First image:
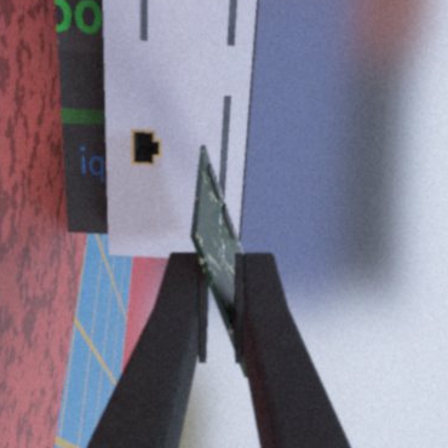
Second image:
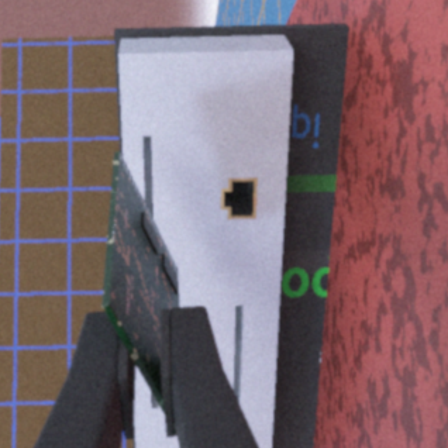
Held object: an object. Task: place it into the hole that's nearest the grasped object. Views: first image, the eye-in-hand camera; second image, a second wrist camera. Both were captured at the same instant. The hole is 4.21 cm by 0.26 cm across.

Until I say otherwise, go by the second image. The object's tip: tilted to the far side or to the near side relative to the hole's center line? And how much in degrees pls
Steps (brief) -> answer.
Tip at x=147, y=212
50 mm back along its center line: x=147, y=330
If it were straight, that would be at x=145, y=313
The difference has a component of 17.7 px to the far side
At about 3.82 px/mm, that's 17.7 / 3.82 = 4.6 mm
Its tail end leans asin(4.6 / 50) = 5° that way, so its tip points to the near side
So: 5° to the near side

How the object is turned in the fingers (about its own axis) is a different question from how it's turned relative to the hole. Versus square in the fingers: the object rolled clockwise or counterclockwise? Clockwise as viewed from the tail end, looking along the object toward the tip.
Counterclockwise

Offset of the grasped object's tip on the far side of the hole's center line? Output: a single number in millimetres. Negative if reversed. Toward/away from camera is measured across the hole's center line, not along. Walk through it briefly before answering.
The second image: tip at x=147, y=212, hole at x=148, y=200
The first image: tip at x=222, y=201, hole at x=224, y=151
Let g be the gap along the axis, d the offset away from the second image's camera, and s the offset to the right in the second image
s ≈ -0.4 mm
In the second image it looks 3.3 mm out along the axis: 0.42 g + 0.91 d = 3.3
In the first image it looks 16.2 mm out along the axis: 0.41 g - 0.91 d - 0.08 s = 16.2
Solving: g = 23.5 mm, d = -7.2 mm
So: -7.2

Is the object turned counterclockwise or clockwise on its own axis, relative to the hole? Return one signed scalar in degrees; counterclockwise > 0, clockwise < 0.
21
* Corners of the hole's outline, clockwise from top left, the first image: x=223, y=95, x=231, y=95, x=224, y=204, x=217, y=203
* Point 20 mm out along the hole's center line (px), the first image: x=224, y=177
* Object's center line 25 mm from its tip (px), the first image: x=222, y=235
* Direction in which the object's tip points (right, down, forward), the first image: [0.00, -0.36, 0.93]
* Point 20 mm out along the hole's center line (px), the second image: x=148, y=230
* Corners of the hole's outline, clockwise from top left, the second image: x=142, y=136, x=151, y=135, x=154, y=260, x=146, y=260
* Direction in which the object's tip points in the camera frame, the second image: [-0.01, -0.52, 0.85]
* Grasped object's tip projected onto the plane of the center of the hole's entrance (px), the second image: x=148, y=179
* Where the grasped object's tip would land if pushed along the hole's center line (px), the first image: x=223, y=170

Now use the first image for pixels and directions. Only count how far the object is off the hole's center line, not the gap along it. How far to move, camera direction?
7.2 mm toward the camera.

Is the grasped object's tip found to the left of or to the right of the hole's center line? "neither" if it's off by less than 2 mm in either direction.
neither
